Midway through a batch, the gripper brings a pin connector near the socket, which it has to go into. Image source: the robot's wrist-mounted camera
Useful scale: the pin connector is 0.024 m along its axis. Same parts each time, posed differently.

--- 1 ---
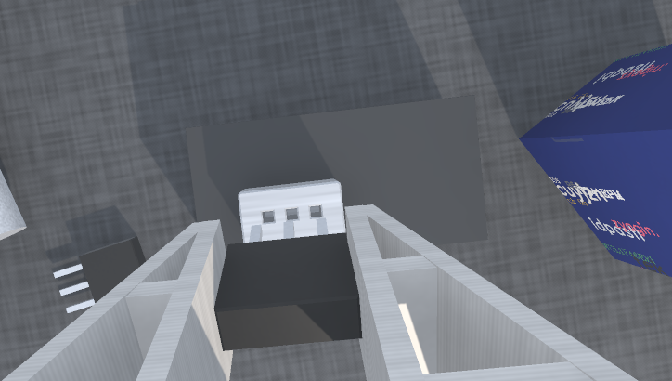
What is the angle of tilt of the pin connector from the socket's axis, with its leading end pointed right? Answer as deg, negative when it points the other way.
-0.2
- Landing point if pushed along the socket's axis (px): [289, 207]
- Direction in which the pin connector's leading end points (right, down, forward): [0.00, -0.39, 0.92]

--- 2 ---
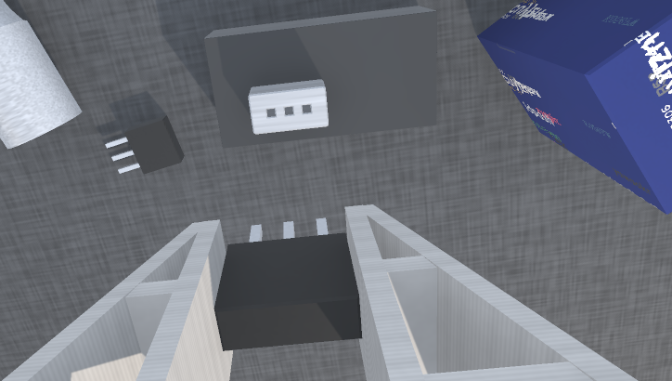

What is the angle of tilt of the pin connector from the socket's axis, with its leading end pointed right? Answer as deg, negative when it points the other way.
0.0
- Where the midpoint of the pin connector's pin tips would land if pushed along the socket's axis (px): [288, 111]
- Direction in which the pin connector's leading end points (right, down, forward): [0.00, -0.39, 0.92]

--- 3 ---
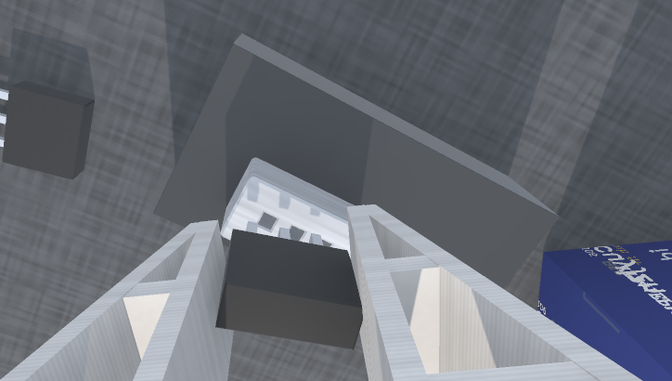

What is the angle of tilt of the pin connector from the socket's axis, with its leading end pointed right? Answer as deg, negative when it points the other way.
-1.6
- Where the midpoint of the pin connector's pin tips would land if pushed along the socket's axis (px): [283, 226]
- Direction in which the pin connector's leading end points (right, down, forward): [-0.05, -0.31, 0.95]

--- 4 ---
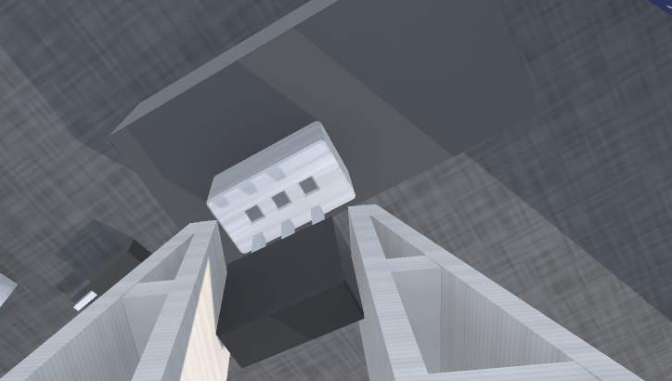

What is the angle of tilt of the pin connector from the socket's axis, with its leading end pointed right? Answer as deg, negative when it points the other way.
0.0
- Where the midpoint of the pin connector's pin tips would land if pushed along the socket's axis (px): [287, 212]
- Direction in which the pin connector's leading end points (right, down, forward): [-0.01, -0.41, 0.91]

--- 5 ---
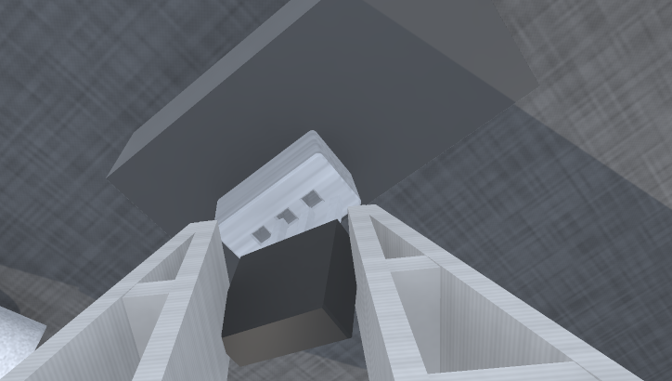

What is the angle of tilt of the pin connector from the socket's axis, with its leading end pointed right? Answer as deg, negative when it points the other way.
14.6
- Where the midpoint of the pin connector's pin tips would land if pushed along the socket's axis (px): [307, 205]
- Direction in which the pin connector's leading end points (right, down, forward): [0.18, -0.58, 0.80]

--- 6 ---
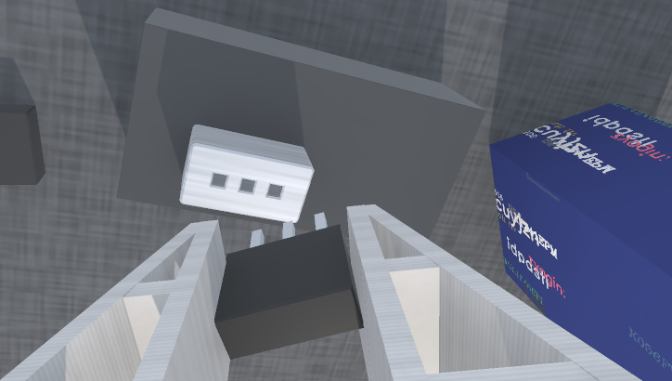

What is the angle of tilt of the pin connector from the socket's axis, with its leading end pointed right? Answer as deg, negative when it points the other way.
7.5
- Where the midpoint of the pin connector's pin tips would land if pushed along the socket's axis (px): [279, 191]
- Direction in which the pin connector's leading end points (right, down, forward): [0.00, -0.39, 0.92]

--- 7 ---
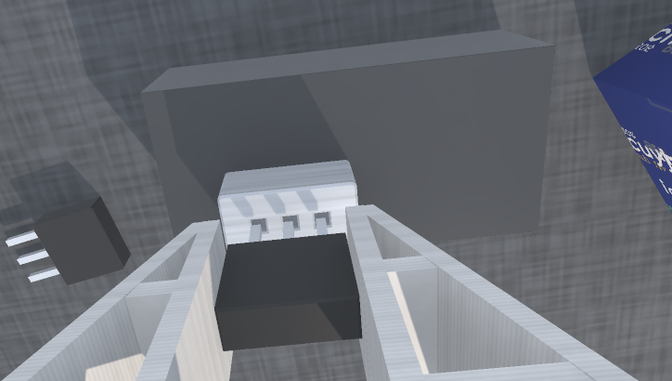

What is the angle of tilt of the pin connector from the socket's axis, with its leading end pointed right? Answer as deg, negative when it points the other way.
-0.2
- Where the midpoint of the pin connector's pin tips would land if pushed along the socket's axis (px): [288, 221]
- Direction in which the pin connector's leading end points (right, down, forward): [0.00, -0.39, 0.92]
